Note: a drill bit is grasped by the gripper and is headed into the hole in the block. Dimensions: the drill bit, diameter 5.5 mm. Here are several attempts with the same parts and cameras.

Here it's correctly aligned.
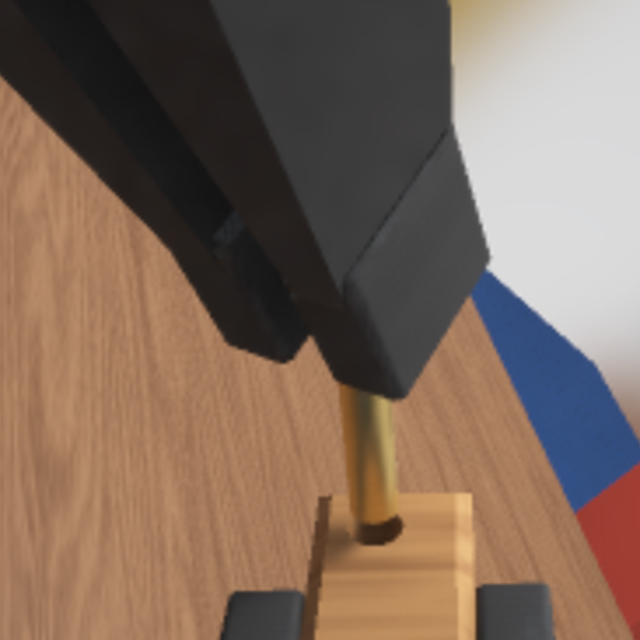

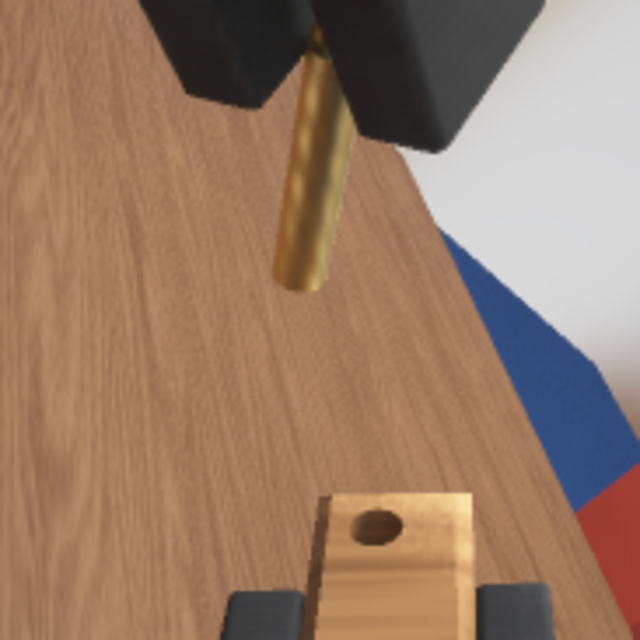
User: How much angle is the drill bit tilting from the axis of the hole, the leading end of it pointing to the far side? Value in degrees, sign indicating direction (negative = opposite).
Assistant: 15
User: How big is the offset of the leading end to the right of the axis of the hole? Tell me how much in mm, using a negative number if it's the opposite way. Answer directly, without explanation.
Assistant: -5.6
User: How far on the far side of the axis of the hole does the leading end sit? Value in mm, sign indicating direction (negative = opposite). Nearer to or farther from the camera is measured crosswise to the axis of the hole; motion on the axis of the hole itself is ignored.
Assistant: 4.7
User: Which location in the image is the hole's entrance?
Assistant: (375, 527)
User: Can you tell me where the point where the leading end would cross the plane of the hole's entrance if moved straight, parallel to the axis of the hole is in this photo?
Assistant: (323, 505)

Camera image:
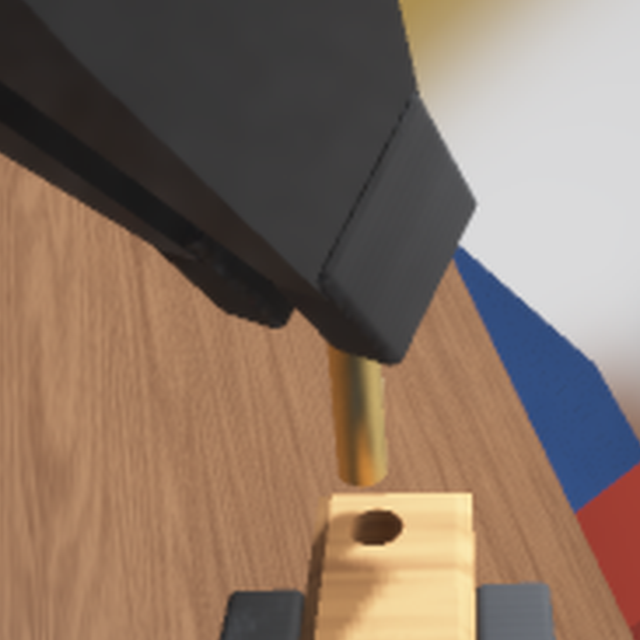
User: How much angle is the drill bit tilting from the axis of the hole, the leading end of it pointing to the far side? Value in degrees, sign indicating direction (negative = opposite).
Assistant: -1
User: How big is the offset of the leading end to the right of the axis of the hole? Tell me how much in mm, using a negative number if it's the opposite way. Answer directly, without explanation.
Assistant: -1.0
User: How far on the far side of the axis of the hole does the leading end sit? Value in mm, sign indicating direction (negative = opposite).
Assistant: 2.1
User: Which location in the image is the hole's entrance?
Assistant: (375, 527)
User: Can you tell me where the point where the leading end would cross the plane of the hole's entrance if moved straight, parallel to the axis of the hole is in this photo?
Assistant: (366, 516)
